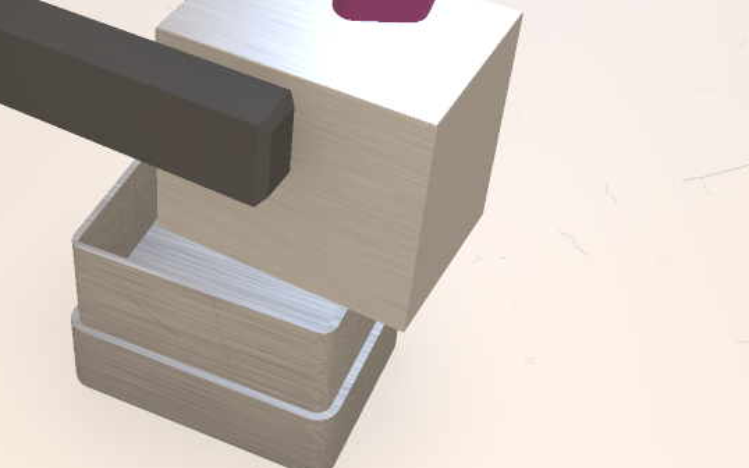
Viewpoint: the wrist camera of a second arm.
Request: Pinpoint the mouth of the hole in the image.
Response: [238, 222]

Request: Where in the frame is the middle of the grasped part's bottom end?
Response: [319, 220]

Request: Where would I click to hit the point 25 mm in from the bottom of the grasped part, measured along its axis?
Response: [328, 131]

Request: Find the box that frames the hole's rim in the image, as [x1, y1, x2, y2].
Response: [77, 132, 398, 329]

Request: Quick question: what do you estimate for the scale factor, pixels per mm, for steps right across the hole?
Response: 4.4

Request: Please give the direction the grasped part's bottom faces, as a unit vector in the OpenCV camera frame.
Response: [0.04, 0.76, 0.64]

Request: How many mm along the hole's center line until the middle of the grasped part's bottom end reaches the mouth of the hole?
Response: 12.6 mm

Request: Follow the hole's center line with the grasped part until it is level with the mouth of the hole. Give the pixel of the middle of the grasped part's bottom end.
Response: [317, 262]

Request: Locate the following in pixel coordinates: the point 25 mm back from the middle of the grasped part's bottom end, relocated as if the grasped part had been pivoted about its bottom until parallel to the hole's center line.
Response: [326, 130]

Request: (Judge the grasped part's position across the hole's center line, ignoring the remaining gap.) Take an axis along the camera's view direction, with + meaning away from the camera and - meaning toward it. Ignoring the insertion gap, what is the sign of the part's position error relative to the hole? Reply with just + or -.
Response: -

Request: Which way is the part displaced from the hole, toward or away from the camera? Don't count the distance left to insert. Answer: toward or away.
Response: toward

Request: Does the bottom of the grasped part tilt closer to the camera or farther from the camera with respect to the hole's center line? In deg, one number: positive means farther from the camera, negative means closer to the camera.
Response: 0

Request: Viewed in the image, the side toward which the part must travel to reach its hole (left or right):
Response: Left

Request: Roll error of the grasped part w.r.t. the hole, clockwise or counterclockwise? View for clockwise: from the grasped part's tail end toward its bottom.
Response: clockwise

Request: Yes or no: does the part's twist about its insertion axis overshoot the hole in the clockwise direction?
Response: Yes

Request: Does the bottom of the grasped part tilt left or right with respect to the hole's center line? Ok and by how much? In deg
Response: 1° left
